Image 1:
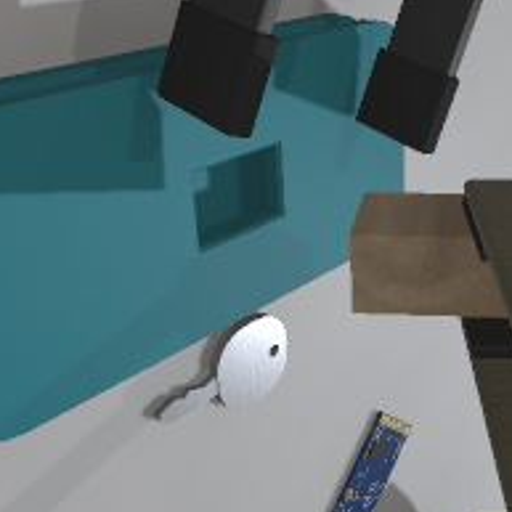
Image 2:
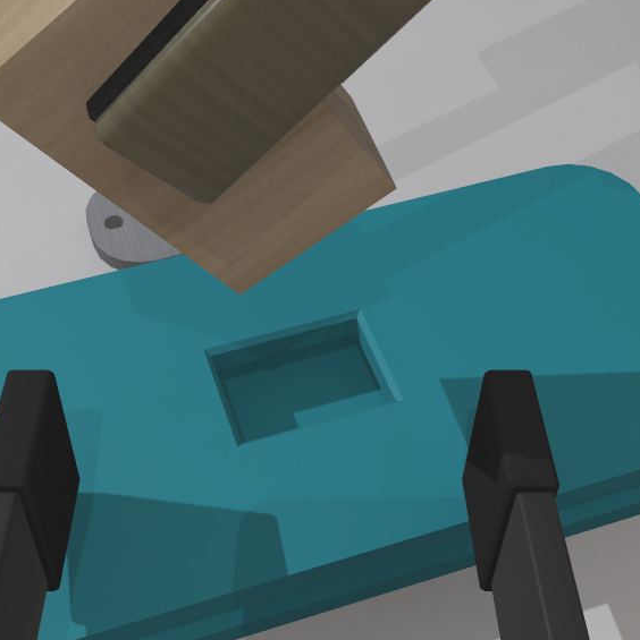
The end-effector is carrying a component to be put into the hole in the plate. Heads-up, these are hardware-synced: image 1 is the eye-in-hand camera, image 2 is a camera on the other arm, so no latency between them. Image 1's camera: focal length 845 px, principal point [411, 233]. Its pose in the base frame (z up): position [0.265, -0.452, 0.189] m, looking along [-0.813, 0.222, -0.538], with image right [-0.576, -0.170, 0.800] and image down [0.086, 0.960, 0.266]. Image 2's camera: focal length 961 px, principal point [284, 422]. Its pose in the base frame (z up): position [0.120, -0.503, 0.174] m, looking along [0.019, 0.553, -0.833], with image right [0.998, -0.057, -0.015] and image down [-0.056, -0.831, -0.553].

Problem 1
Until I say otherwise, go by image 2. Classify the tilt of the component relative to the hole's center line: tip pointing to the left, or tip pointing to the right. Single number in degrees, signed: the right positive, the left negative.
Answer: 31
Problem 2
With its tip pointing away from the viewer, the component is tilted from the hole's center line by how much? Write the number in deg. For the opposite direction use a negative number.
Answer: 13
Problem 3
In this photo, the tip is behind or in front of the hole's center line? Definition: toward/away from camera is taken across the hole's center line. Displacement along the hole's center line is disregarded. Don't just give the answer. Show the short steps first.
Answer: Image 2: tip at [296, 196], hole at [301, 374]
Image 1: tip at [358, 249], hole at [241, 195]
Let g be the gap along the axis, d the offset away from image 2's camera, and s the offset to the right in image 2
s ≈ -0.7 mm
In image 2 it looks 23.7 mm out along the axis: 0.59 g + 0.8 d = 23.7
In image 1 it looks 2.6 mm across the axis (down is positive): 0.97 d + 0.23 s = 2.6
Solving: g = 36.3 mm, d = 2.8 mm
So: Behind
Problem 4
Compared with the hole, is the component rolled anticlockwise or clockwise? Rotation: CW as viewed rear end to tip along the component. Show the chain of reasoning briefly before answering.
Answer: Across its tip, its midline runs from [223, 248] to [373, 141]
Matched to the hole, that would run from [224, 250] to [372, 139]
So it's rolled about 2° clockwise
So: Clockwise
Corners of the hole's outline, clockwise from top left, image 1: [194, 174], [278, 144], [282, 214], [201, 249]
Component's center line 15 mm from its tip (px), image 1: [429, 251]
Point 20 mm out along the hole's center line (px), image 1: [303, 217]
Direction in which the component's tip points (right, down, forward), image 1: [-1.00, -0.02, 0.06]
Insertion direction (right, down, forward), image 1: [-0.80, -0.27, 0.54]
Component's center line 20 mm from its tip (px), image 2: [208, 112]
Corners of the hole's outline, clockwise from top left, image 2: [210, 352], [357, 314], [396, 397], [241, 440]
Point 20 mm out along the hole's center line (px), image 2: [301, 293]
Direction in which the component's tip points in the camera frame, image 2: [0.52, 0.30, 0.80]
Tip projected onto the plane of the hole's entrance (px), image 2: [297, 360]
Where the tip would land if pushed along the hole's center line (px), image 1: [241, 207]
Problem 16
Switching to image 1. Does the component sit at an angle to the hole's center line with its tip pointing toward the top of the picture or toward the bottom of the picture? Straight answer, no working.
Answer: Down
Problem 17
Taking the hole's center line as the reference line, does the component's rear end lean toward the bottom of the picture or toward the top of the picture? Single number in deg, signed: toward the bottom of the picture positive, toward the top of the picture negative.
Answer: -18
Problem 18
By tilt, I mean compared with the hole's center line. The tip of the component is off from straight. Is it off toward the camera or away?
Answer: toward
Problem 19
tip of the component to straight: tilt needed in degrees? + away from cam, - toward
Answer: +28°
